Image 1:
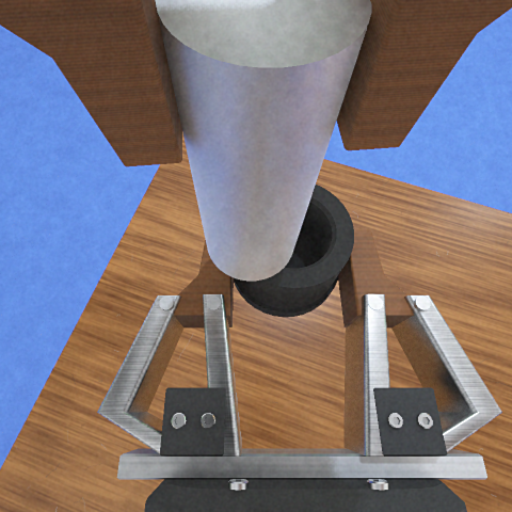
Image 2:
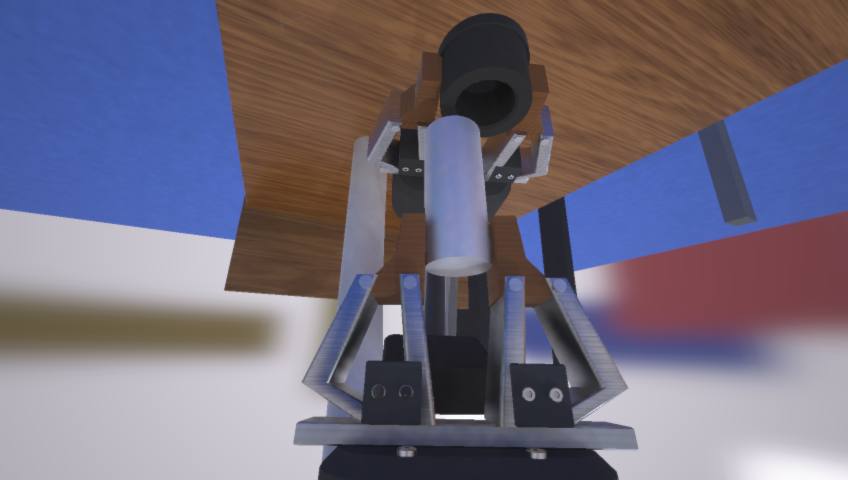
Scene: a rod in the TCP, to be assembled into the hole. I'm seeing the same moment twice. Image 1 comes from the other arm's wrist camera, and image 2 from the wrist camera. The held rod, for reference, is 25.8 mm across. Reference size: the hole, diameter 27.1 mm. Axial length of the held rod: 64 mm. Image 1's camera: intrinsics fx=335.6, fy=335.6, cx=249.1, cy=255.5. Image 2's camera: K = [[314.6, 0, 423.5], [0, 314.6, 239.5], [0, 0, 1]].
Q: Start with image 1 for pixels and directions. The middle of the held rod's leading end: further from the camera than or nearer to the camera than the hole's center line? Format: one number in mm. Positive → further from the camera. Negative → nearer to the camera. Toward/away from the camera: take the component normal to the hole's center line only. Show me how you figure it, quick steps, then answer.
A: Image 1: tip at (250, 239), hole at (292, 229)
Image 2: tip at (451, 136), hole at (485, 107)
Let g be the gap along the axis, d the offset away from image 1's camera, and s the offset to the right in image 1
s ≈ -12.5 mm
In image 1 it looks -5.7 mm out along the axis: 0.5 g + 0.86 d + 0.1 s = -5.7
In image 2 it looks 10.2 mm out along the axis: 0.71 g - 0.62 d + 0.33 s = 10.2
Solving: g = 10.4 mm, d = -11.2 mm
So: -11.2

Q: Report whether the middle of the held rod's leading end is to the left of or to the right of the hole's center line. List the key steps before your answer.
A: Tip at (250, 239), hole at (292, 229)
Gap along the axis ≈ 10.4 mm
Pushed straight in, it lands at (250, 254)
Its miss has a component of 38.0 px to the left
Scale that way ≈ 3.05 px/mm
Offset = 38.0 / 3.05 = 12.5 mm
So: left

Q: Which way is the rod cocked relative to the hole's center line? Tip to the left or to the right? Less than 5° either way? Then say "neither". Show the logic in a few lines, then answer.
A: Tip at (250, 239)
50 mm back along its center line: (258, 95)
If it were straight, that would be at (251, 96)
The difference has a component of 6.7 px to the right
At about 6.27 px/mm, that's 6.7 / 6.27 = 1.1 mm
Its back end leans asin(1.1 / 50) = 1° that way, so its tip points to the left
So: neither

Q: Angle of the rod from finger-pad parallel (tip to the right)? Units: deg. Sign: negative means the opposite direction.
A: -1

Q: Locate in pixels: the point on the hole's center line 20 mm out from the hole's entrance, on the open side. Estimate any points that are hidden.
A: (300, 194)

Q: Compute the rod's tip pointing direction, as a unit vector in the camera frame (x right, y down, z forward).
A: [-0.02, 0.41, 0.91]

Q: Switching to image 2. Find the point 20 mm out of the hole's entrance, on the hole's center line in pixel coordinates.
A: (488, 142)

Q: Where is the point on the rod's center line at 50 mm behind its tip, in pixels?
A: (456, 234)

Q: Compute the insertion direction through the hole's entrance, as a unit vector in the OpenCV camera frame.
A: [0.02, -0.92, 0.38]

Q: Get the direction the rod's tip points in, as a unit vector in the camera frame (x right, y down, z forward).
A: [-0.01, -0.92, 0.38]

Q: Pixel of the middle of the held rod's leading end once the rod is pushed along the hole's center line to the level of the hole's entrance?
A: (451, 119)
